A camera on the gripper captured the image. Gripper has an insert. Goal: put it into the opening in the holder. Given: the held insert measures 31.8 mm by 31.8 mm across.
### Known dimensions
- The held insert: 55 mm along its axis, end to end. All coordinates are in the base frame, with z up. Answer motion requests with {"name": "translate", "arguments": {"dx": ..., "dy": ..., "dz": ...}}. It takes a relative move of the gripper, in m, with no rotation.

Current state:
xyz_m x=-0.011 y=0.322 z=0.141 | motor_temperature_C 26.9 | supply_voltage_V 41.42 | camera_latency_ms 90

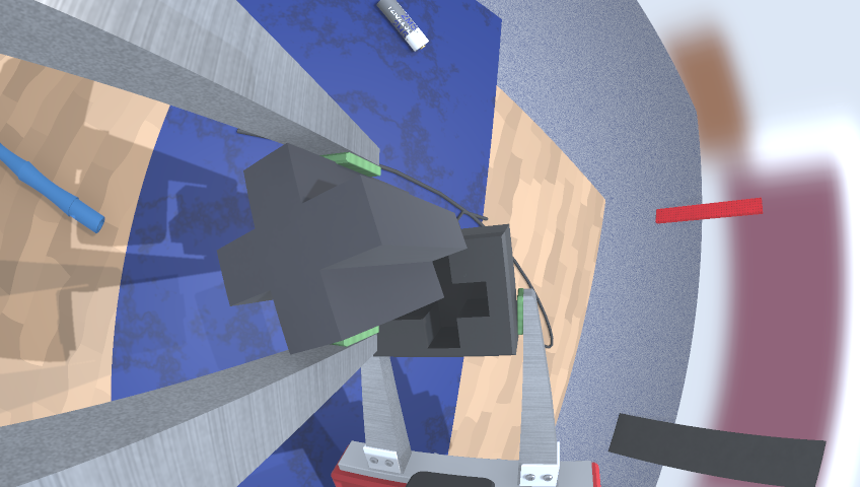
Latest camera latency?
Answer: 90 ms
